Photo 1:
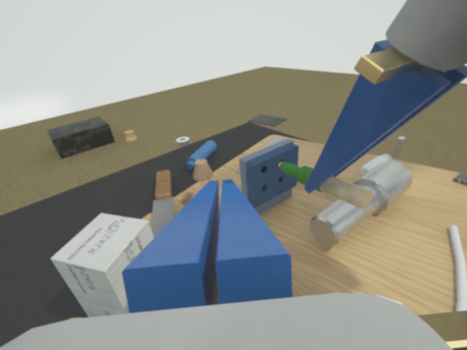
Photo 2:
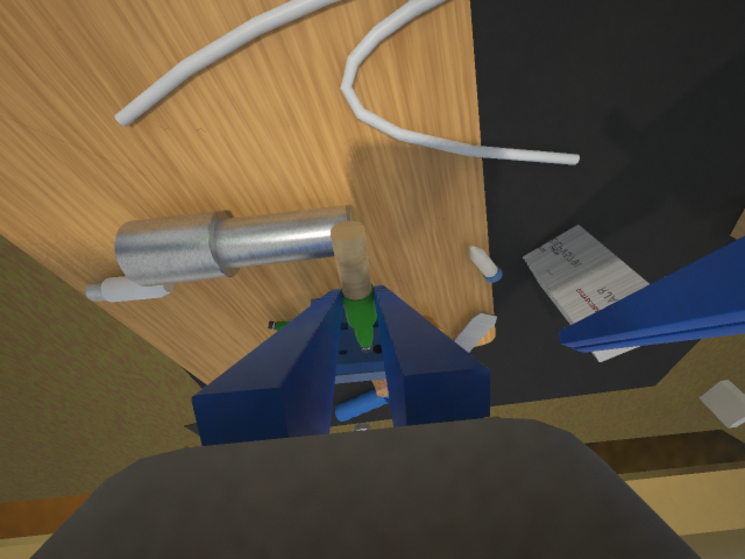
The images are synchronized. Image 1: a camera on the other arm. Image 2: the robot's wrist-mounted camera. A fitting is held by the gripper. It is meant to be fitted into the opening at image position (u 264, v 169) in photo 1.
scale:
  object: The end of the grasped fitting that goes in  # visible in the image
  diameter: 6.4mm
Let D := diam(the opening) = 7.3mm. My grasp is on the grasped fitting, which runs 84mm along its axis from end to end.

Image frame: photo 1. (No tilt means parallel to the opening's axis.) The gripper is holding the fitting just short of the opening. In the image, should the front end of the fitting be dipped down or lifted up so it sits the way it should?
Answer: up
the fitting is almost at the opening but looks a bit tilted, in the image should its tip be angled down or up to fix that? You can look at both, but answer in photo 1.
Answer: its tip should be angled up.
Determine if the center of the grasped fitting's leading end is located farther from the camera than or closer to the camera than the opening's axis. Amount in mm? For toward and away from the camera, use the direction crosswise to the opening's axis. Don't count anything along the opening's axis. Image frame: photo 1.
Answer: farther, 0.9 mm
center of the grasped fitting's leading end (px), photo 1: (278, 164)
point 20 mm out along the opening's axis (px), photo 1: (278, 177)
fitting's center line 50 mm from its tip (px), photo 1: (324, 183)
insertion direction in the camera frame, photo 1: [-0.58, -0.37, 0.72]
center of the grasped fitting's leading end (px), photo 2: (366, 348)
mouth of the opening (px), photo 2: (378, 349)
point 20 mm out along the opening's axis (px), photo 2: (377, 328)
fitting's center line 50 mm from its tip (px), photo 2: (357, 289)
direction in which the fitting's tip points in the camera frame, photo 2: [0.08, 0.72, 0.68]
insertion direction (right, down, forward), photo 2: [0.05, 0.76, 0.65]
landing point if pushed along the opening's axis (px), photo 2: (368, 359)
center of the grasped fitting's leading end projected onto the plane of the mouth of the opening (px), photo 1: (269, 160)
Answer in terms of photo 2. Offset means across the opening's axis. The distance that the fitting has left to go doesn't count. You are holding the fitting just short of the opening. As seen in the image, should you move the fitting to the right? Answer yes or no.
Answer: Yes
